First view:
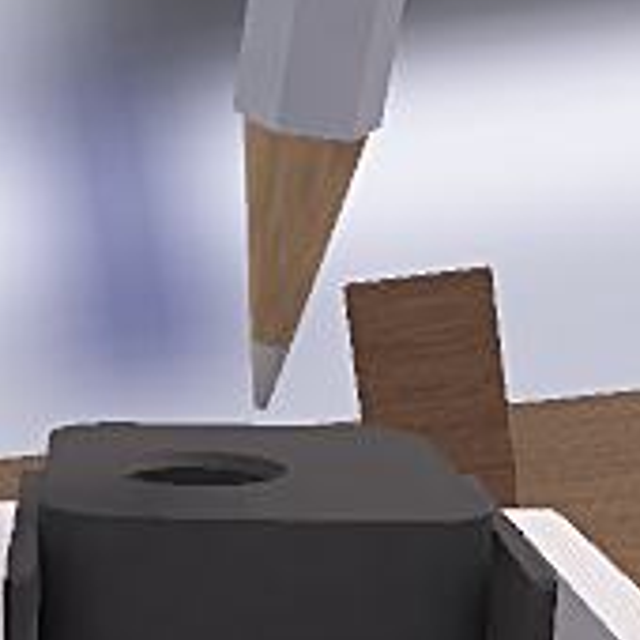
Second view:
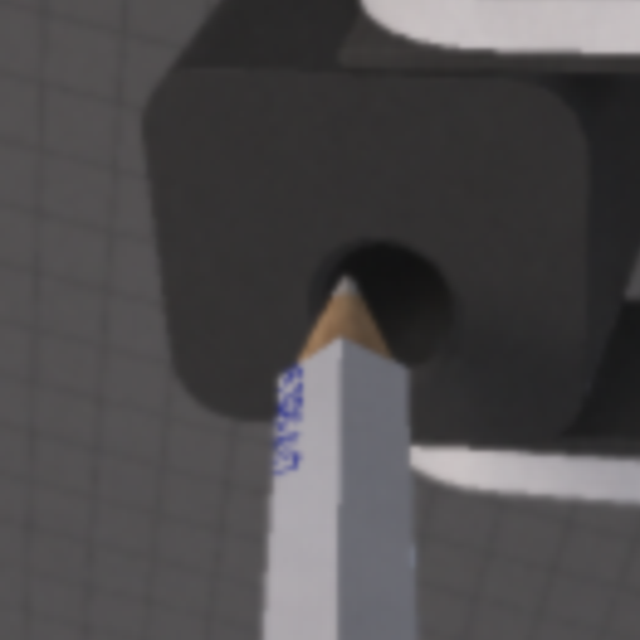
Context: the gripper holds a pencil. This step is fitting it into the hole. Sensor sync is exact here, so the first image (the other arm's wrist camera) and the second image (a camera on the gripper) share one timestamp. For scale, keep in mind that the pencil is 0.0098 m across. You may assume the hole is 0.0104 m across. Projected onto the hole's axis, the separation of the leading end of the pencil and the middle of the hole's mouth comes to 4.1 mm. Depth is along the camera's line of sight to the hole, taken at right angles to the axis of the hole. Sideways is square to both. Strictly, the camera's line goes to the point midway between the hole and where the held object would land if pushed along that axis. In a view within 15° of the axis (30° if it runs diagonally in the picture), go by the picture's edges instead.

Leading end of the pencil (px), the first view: x=260, y=406
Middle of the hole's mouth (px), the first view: x=197, y=467
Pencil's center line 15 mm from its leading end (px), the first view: x=293, y=200
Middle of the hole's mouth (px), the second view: x=385, y=313
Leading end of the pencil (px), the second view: x=347, y=284
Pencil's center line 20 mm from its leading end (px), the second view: x=345, y=403
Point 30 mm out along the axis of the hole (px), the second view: x=273, y=531
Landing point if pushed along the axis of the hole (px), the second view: x=361, y=258
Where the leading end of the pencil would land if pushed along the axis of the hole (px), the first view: x=258, y=463
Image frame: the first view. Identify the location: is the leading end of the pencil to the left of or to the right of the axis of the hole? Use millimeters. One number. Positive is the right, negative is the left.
4.2
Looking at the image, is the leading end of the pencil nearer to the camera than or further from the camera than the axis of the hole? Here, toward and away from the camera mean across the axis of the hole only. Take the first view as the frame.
Further
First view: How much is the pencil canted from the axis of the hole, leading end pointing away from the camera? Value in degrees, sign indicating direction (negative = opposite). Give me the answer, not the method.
14.9
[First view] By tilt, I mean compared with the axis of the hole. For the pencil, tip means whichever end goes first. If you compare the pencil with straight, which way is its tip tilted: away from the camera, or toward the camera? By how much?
Away from the camera, 14.9 degrees
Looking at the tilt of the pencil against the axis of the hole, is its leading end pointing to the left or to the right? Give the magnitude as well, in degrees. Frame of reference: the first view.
6.5 deg left
